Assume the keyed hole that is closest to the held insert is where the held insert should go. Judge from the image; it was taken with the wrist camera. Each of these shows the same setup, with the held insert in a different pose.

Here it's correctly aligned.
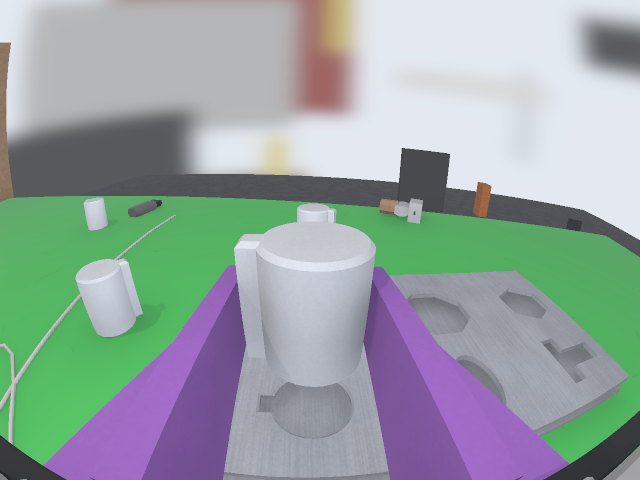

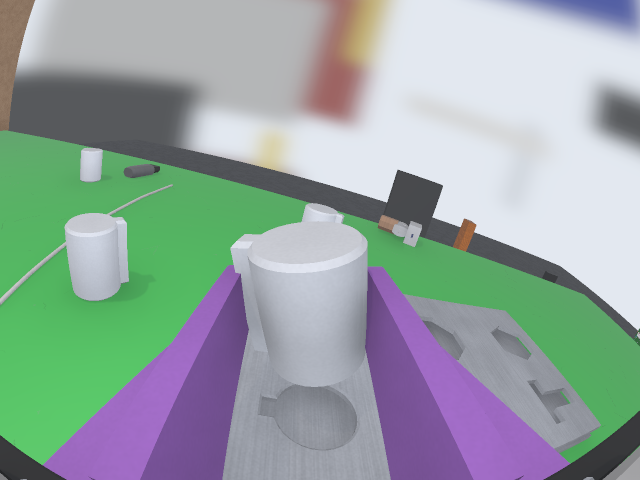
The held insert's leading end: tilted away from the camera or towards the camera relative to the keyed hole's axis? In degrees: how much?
Away, 7°

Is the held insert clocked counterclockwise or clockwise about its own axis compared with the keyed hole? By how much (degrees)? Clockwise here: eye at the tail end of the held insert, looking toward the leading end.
Clockwise, 15°
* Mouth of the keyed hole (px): (317, 412)
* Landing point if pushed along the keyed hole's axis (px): (301, 396)
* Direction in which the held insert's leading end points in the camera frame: [0.07, 0.92, 0.37]

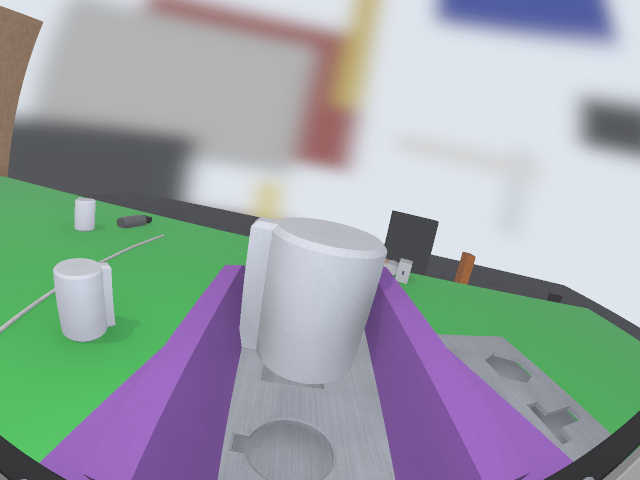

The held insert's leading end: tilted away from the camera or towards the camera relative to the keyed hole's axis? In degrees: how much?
Away, 4°

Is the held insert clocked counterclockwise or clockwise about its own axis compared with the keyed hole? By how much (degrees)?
0°
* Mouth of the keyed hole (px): (291, 449)
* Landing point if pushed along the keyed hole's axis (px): (288, 426)
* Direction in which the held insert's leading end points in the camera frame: [-0.20, 0.95, 0.26]

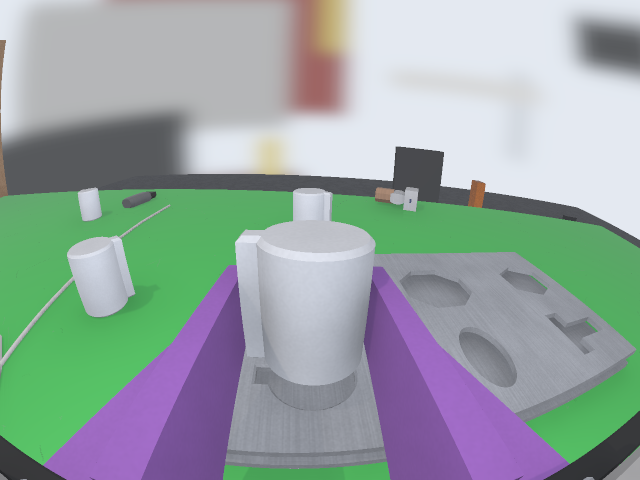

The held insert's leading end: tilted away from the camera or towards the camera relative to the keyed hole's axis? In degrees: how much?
Towards, 3°

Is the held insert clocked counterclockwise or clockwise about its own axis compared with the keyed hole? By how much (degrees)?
Clockwise, 1°
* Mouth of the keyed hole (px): (312, 374)
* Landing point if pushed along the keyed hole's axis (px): (312, 381)
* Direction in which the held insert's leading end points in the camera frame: [-0.03, 0.95, 0.31]

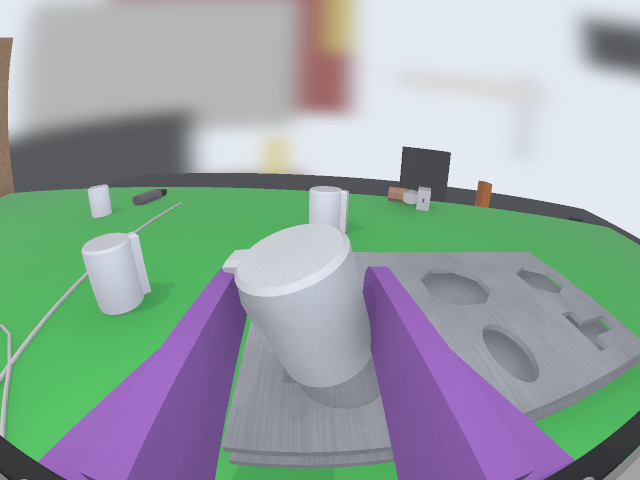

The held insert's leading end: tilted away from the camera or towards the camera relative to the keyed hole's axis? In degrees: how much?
Away, 9°

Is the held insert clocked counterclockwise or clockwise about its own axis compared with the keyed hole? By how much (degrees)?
Clockwise, 20°
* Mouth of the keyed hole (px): (343, 371)
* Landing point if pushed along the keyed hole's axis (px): (326, 371)
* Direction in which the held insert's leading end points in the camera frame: [0.27, 0.85, 0.46]

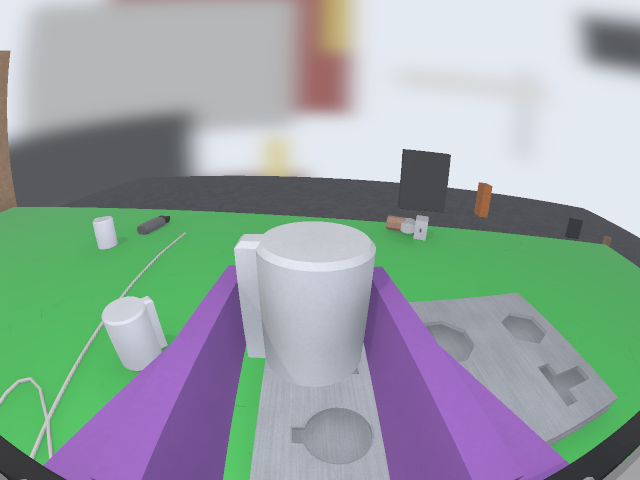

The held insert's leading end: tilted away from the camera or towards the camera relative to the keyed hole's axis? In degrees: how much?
0°

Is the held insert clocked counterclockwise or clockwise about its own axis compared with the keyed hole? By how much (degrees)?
0°
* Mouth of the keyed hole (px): (338, 433)
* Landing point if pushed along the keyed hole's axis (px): (312, 433)
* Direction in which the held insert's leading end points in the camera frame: [-0.03, 0.93, 0.37]

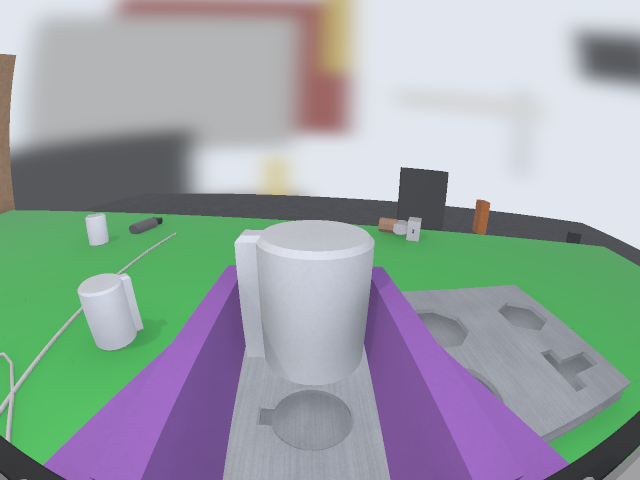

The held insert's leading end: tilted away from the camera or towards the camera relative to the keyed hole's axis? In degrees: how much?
0°

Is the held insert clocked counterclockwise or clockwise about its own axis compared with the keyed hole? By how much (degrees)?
0°
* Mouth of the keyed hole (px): (312, 416)
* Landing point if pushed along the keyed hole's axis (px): (312, 416)
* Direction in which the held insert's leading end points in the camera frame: [-0.02, 0.95, 0.30]

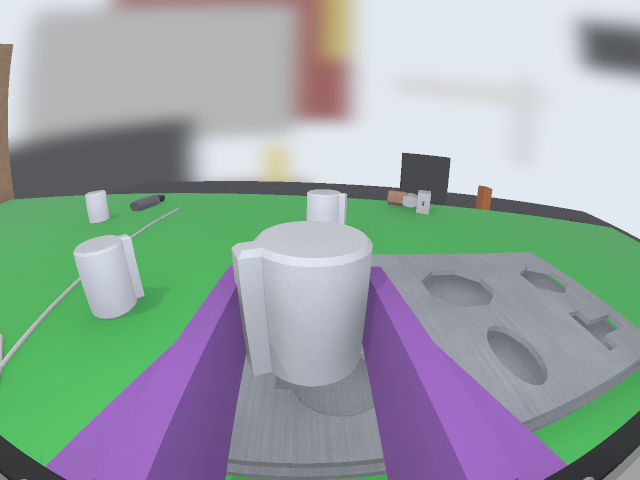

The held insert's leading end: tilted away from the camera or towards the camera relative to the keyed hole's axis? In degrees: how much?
0°

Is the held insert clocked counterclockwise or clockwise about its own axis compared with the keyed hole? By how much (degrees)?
Counterclockwise, 24°
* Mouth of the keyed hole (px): (339, 377)
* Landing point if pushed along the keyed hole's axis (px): (311, 372)
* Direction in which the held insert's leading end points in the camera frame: [-0.02, 0.94, 0.34]
